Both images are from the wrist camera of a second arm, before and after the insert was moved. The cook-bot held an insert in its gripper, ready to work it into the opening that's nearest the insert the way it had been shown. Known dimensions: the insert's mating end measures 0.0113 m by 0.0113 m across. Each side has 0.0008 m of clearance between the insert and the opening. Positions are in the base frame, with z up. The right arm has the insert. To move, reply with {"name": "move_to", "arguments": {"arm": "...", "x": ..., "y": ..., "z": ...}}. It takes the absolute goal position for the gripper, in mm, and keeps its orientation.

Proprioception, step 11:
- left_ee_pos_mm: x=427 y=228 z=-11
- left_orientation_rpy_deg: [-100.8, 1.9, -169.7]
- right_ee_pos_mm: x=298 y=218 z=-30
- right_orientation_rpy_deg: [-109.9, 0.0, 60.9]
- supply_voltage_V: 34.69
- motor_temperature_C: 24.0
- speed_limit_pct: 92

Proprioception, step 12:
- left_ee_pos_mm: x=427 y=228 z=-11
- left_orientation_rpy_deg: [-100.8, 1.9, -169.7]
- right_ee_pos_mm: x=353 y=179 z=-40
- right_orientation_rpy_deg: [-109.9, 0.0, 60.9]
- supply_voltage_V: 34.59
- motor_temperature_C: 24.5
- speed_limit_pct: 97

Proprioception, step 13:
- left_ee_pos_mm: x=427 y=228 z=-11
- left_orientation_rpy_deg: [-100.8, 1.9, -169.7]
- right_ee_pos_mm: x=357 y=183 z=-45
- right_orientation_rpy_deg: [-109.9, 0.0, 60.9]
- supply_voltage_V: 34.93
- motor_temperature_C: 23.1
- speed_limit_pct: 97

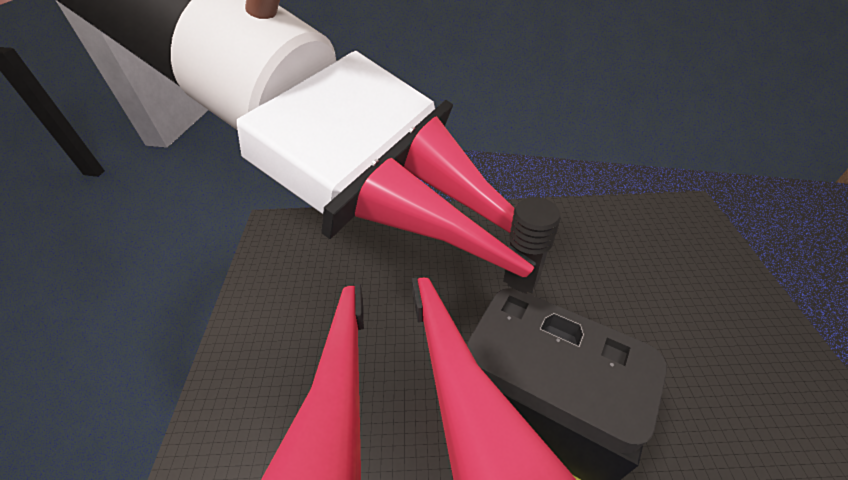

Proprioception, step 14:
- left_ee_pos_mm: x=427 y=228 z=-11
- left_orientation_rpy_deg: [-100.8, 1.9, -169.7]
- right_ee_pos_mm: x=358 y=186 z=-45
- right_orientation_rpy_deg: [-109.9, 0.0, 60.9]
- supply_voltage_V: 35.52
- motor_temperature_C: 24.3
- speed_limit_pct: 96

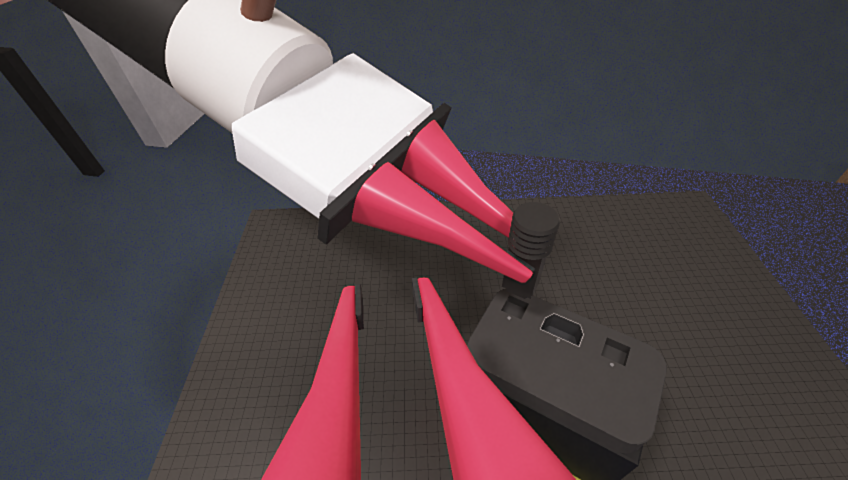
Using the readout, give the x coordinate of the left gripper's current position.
427
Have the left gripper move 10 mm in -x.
{"name": "move_to", "arguments": {"arm": "left", "x": 417, "y": 228, "z": -11}}
